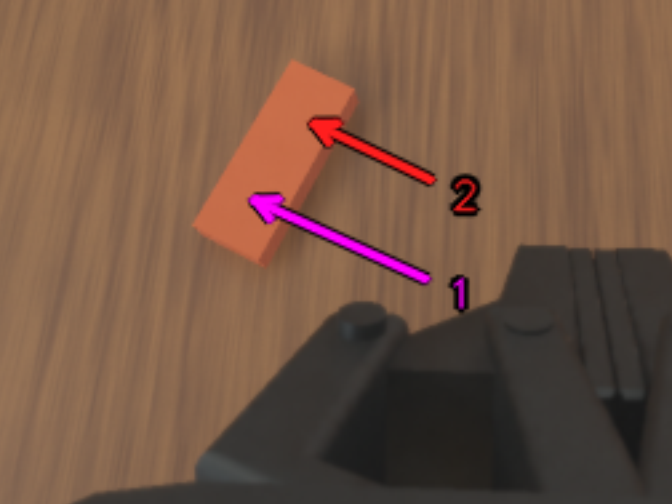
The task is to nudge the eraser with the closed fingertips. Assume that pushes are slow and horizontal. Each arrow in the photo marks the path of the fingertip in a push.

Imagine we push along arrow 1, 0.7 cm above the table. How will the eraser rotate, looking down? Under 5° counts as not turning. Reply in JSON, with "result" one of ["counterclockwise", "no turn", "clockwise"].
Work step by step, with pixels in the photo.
The push goes from [425, 278] to [255, 200].
In the photo, it goes mostly left.
The center of mass is at [279, 160].
The push's line passes below the center of mass.
Pushing left, below the center of mass, turns it clockwise.
Answer: {"result": "clockwise"}
